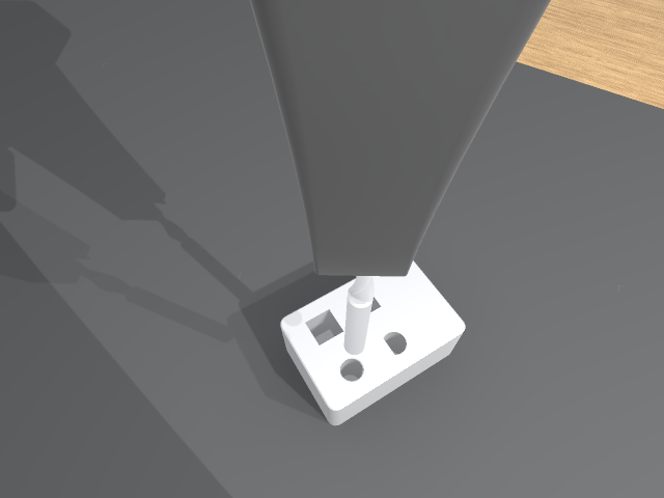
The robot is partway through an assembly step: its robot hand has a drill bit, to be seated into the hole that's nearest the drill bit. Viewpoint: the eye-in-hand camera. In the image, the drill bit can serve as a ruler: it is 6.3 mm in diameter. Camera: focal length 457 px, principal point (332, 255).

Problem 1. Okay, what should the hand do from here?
It's lined up and straight, so push it straight in.

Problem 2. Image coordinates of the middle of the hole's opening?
(351, 369)

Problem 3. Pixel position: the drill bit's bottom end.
(354, 345)

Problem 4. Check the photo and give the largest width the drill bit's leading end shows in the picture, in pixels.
16 px

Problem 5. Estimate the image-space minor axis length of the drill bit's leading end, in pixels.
16 px

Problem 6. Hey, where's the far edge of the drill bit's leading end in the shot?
(355, 338)

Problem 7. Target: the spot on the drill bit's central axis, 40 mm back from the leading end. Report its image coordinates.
(361, 284)

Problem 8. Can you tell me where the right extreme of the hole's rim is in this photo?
(362, 370)

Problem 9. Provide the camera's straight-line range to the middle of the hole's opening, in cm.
16.5 cm

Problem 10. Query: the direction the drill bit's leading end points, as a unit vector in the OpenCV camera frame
[0.00, 0.53, 0.85]

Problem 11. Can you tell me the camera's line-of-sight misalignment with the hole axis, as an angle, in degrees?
18°

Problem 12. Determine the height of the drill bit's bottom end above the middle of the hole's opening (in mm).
22.7 mm

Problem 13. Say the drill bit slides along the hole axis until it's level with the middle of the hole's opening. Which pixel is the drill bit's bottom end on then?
(351, 369)
